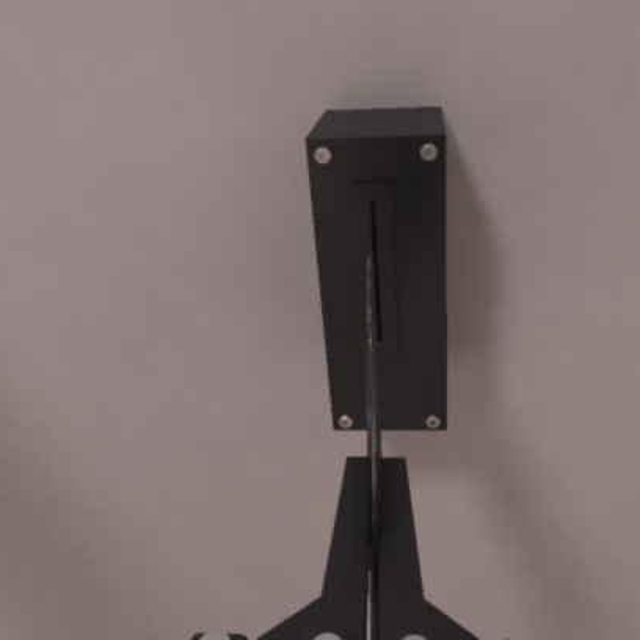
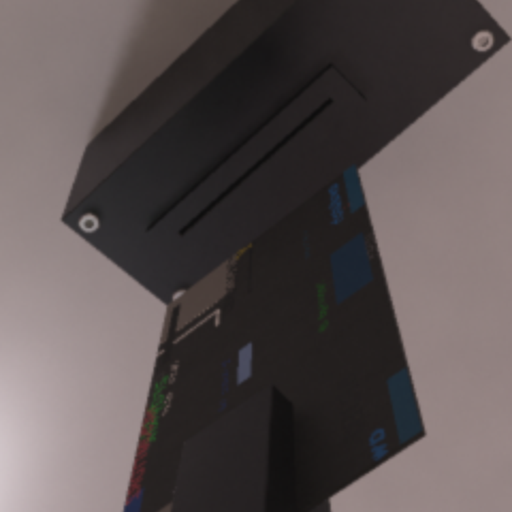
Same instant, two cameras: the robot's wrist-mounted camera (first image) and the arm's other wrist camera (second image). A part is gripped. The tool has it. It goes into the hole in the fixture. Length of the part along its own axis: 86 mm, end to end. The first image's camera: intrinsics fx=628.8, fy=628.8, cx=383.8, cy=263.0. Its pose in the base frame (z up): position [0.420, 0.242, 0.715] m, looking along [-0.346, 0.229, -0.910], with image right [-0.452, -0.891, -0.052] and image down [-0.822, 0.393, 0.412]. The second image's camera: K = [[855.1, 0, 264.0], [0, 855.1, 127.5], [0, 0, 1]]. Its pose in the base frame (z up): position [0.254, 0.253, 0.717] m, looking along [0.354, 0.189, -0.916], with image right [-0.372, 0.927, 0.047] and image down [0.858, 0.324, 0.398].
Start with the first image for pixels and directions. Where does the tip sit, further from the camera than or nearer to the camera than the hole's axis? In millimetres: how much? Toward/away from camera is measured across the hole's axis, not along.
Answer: further, 0.1 mm

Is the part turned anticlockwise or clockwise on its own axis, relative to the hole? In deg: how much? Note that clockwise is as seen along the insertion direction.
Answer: clockwise, 4 deg

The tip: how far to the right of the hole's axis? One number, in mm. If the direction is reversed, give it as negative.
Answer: 0.0
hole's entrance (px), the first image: (376, 275)
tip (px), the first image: (368, 325)
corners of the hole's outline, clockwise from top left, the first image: (370, 203), (374, 203), (381, 340), (378, 340)
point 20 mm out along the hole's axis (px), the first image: (372, 302)
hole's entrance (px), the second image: (253, 169)
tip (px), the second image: (259, 237)
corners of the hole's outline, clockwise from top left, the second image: (181, 230), (327, 101), (330, 104), (184, 233)
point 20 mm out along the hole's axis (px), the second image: (256, 206)
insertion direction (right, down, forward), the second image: [-0.05, -0.40, 0.92]
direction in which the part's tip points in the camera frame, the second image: [0.01, -0.33, 0.94]
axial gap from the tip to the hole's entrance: 34.2 mm
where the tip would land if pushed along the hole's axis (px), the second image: (253, 169)
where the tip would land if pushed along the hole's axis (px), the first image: (376, 275)

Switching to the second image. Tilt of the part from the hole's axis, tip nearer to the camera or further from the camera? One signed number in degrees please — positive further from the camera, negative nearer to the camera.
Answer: 4
